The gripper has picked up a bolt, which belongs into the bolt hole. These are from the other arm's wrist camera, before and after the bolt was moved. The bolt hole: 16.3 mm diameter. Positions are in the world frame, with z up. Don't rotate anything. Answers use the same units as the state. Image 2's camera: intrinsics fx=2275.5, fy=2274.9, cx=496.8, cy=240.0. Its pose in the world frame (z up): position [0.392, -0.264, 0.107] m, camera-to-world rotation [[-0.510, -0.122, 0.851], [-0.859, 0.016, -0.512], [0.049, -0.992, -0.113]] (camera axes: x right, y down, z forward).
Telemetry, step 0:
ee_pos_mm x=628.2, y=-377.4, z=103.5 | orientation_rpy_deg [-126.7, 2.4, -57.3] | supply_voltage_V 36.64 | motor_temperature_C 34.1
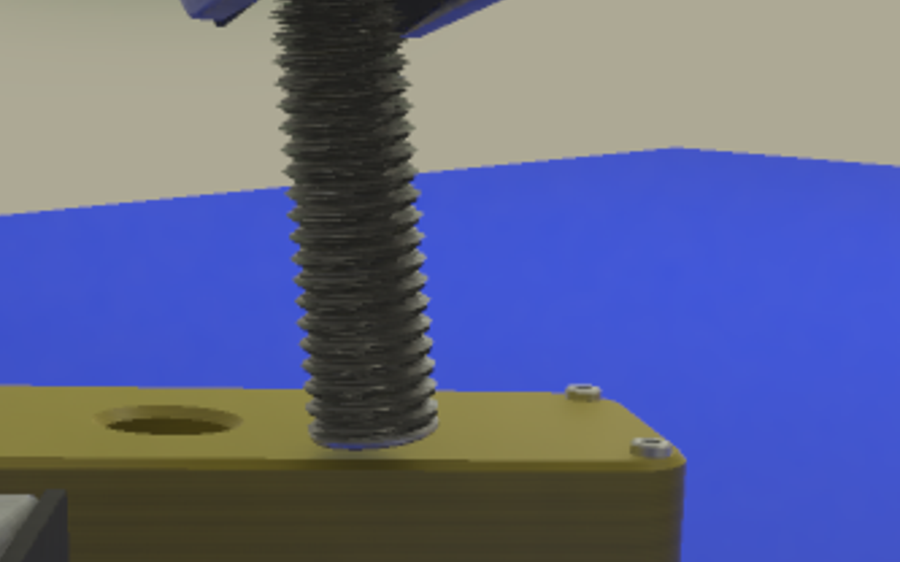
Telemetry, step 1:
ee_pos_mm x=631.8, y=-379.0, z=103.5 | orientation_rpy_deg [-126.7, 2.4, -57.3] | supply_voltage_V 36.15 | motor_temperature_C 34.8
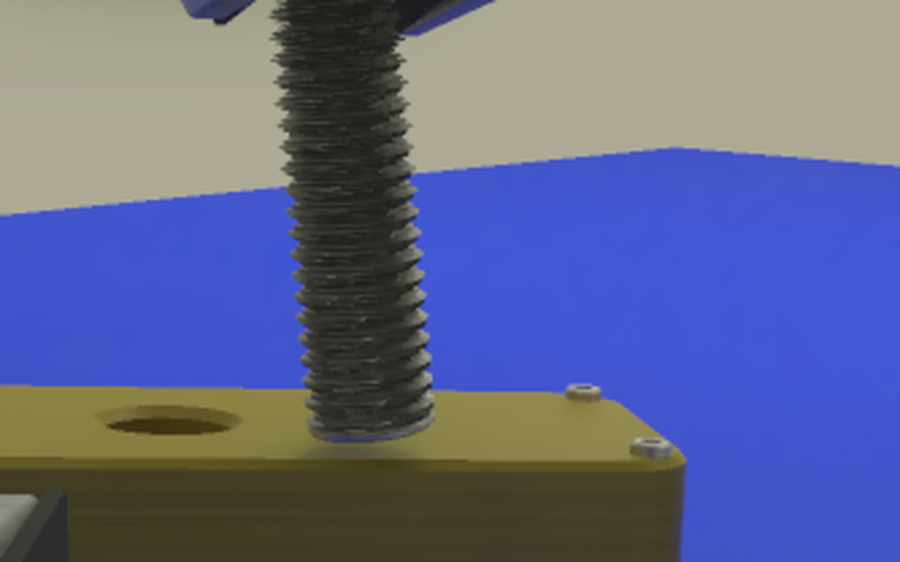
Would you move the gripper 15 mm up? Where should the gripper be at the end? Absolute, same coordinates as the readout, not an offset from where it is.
x=631.8, y=-379.0, z=118.5
